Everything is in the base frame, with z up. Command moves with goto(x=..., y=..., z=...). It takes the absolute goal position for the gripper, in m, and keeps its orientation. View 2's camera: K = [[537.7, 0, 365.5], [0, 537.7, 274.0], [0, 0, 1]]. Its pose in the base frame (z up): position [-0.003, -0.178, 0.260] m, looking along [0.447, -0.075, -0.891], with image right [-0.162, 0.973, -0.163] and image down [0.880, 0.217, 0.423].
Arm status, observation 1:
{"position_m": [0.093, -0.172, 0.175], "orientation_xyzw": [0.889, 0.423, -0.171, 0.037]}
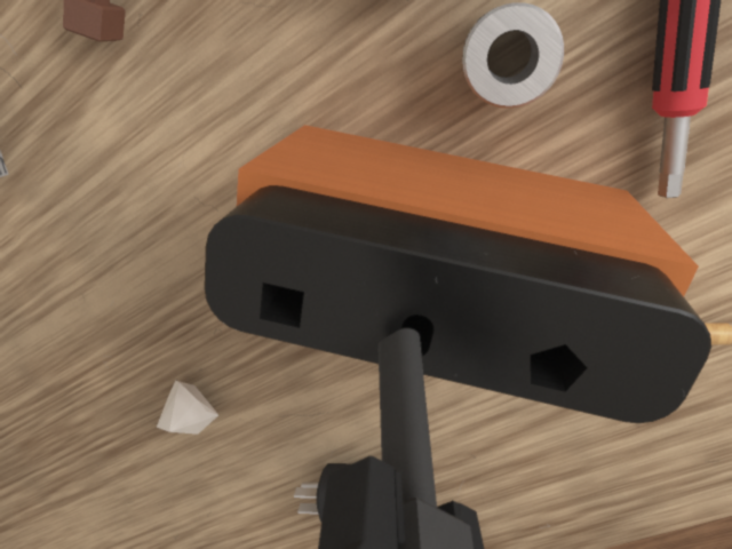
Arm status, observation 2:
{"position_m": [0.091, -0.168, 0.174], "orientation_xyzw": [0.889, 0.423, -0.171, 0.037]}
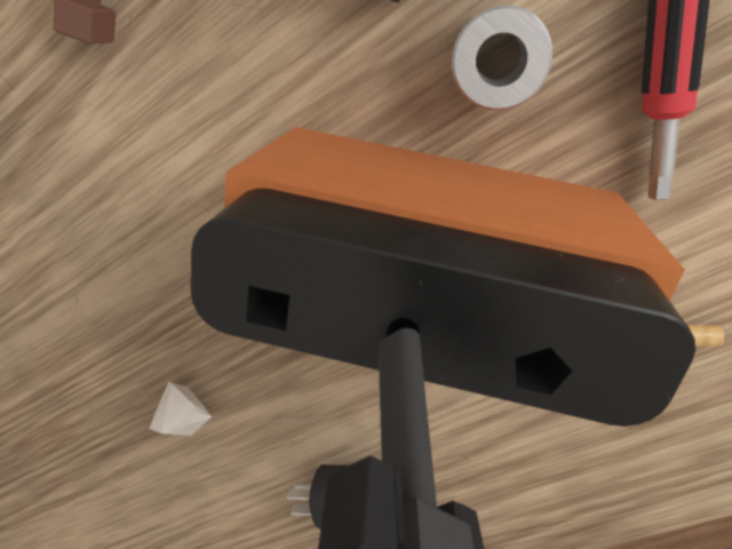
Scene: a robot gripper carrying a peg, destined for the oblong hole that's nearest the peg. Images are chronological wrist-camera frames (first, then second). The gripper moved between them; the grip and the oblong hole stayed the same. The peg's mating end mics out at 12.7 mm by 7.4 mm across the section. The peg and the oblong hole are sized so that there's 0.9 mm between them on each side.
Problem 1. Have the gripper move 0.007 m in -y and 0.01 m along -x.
goto(x=0.081, y=-0.175, z=0.174)
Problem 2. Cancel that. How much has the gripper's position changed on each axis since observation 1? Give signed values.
[-0.002, 0.004, -0.001]
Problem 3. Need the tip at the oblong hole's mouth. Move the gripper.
goto(x=0.093, y=-0.167, z=0.171)
